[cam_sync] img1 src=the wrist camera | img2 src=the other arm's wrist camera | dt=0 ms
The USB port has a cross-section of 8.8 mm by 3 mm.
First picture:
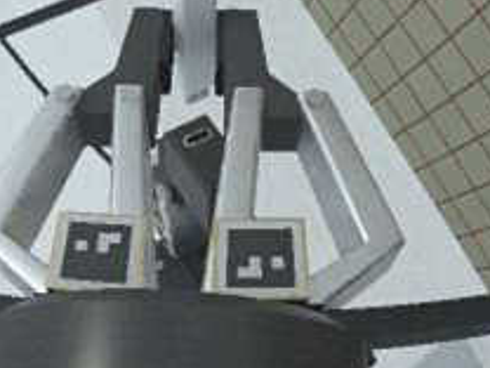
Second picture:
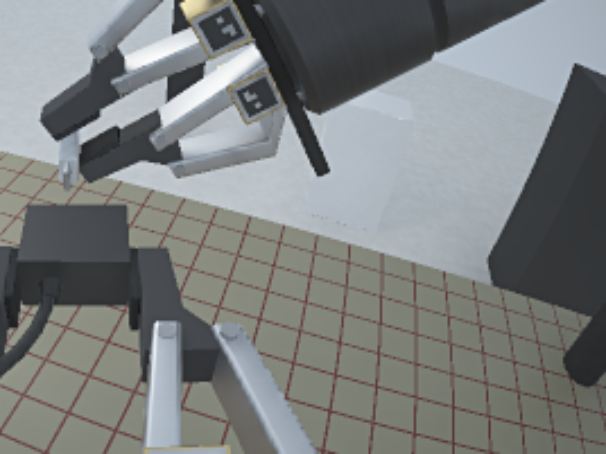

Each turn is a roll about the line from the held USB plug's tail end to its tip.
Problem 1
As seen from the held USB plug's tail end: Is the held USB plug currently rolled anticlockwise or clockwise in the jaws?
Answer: anticlockwise
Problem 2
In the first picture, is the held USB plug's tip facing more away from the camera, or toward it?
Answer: away
